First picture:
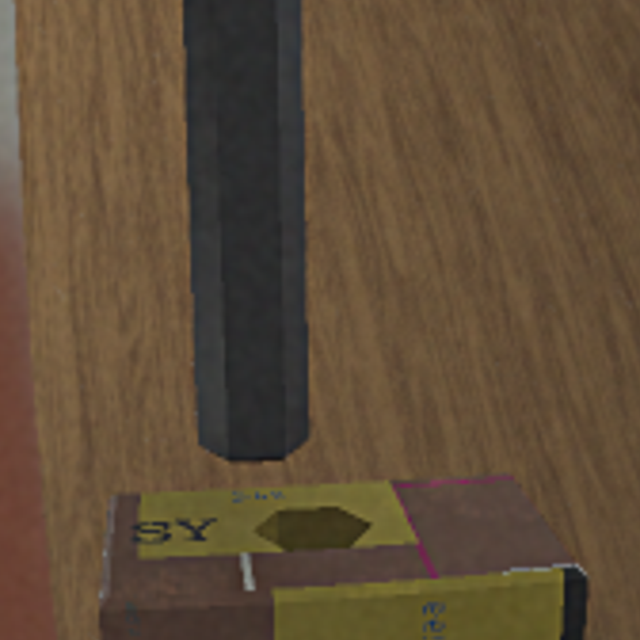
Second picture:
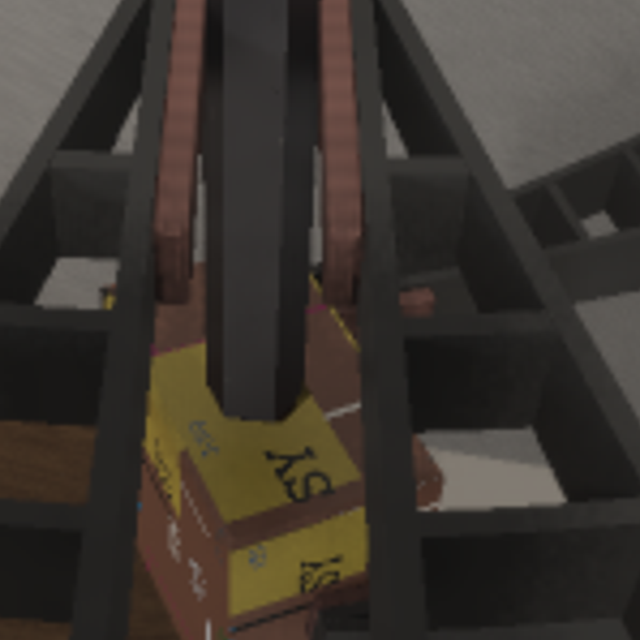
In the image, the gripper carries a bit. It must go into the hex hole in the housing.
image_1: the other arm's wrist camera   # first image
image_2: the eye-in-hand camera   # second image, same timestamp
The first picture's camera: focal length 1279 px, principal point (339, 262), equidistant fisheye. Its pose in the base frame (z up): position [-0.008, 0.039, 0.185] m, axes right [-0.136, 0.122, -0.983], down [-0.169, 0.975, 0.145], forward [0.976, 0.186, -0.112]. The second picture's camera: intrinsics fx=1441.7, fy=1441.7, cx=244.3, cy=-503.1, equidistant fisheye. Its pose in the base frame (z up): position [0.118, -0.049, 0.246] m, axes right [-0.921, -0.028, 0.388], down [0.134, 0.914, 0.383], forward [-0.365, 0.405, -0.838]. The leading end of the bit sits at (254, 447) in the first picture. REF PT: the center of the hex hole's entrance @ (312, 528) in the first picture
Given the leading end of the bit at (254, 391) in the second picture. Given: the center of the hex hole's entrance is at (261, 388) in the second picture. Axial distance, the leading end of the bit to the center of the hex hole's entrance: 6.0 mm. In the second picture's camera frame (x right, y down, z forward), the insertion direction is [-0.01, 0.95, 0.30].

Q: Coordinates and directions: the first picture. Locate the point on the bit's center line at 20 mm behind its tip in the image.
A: (246, 194)
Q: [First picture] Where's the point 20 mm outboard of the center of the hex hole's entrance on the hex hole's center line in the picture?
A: (309, 278)
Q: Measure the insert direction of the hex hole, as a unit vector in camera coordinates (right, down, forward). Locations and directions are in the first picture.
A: [0.01, 0.98, 0.20]
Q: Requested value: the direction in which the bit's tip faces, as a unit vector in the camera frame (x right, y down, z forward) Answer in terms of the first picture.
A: [0.01, 0.98, 0.20]
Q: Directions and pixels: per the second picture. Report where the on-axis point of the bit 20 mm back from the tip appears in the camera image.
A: (257, 250)
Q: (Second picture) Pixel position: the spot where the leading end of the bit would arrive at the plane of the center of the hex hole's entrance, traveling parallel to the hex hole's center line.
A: (253, 427)
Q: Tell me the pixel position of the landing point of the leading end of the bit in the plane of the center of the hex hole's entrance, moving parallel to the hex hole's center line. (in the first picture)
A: (256, 518)
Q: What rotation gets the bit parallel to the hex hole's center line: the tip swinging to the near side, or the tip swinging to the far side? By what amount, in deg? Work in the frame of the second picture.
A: 0°
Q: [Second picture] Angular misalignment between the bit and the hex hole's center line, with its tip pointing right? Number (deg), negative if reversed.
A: 0
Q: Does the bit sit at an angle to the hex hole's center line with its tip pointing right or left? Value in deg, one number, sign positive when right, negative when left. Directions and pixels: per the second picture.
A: 0
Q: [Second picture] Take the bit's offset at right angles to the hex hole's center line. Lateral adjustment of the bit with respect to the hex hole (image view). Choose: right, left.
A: Right
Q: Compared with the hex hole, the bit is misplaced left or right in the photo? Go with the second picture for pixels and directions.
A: Left
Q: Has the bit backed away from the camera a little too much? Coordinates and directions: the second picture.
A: No
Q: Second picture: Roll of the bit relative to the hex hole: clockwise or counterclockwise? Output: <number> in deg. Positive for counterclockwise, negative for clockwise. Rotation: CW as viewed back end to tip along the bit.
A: 0
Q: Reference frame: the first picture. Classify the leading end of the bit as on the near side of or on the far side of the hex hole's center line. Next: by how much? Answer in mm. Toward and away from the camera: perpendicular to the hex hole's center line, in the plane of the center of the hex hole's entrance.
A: 2.2 mm to the far side
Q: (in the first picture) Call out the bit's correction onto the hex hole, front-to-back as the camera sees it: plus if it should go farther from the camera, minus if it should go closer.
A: -2.2 mm
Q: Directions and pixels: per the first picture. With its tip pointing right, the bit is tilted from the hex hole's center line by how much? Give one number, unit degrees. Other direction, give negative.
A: 0
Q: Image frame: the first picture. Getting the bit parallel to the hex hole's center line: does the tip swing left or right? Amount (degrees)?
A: 0°
